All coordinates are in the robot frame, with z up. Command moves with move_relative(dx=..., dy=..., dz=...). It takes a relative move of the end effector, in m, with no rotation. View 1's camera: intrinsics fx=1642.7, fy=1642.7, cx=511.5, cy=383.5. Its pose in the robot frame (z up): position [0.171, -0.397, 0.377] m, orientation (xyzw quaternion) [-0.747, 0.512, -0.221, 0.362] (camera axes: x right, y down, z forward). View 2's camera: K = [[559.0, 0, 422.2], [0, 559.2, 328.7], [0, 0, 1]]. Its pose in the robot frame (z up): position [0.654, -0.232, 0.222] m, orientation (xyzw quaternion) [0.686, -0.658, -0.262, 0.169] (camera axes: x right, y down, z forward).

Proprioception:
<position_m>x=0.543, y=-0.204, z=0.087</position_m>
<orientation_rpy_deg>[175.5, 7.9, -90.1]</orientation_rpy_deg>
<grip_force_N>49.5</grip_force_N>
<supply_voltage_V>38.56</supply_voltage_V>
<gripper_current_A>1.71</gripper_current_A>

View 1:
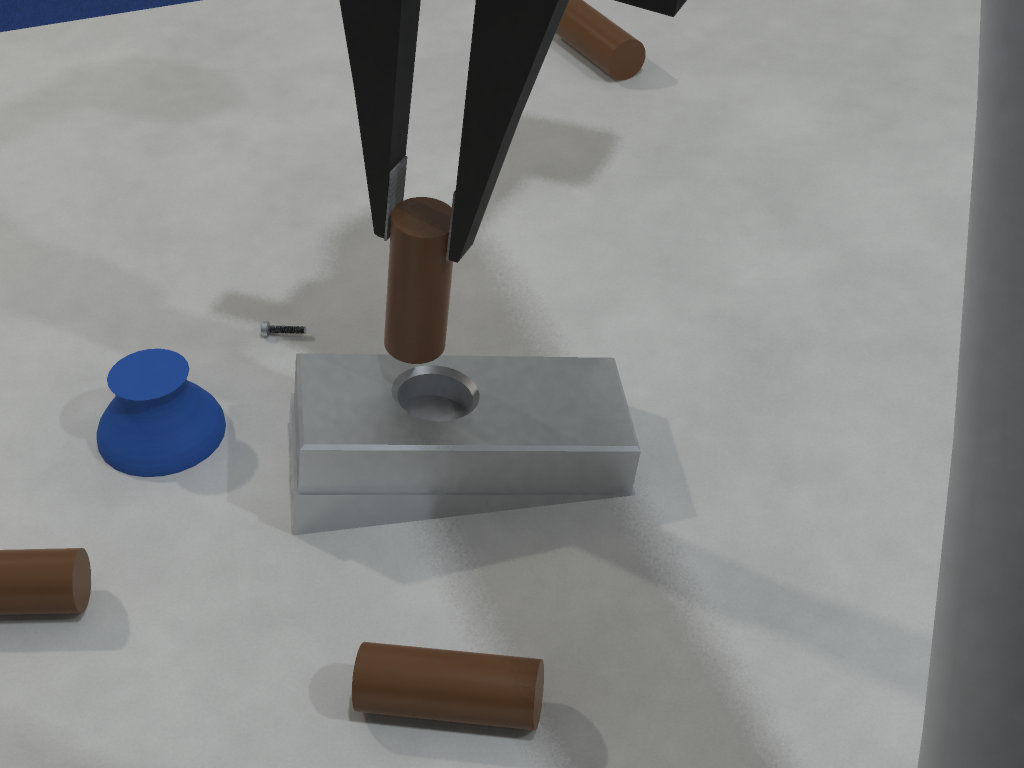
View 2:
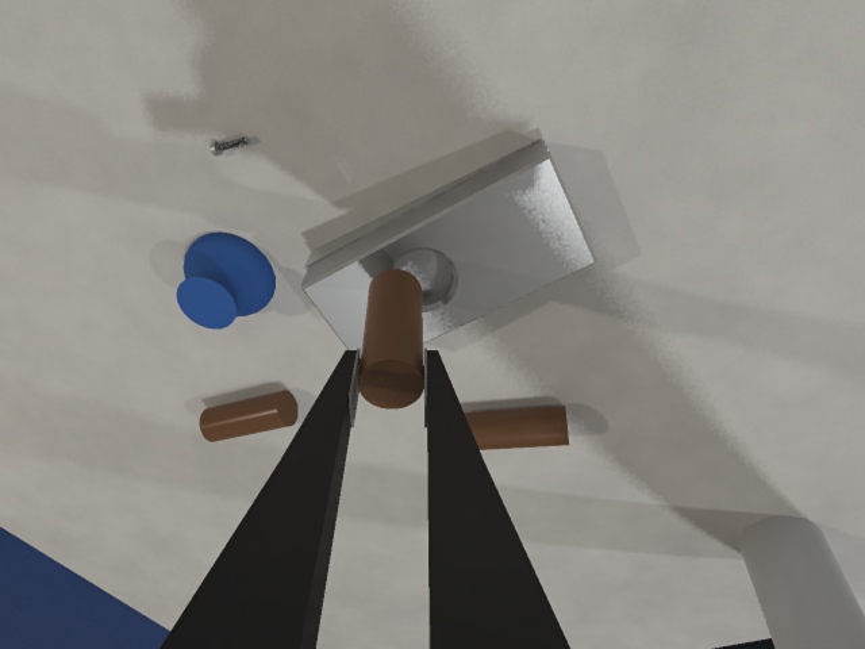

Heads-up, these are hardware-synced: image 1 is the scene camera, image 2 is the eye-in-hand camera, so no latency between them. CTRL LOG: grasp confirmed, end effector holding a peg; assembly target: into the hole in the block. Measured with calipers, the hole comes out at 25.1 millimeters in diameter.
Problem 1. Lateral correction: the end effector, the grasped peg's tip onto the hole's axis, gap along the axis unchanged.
move_relative(dx=-0.003, dy=-0.010, dz=-0.001)
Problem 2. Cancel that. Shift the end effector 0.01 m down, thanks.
move_relative(dx=0.000, dy=0.000, dz=-0.010)
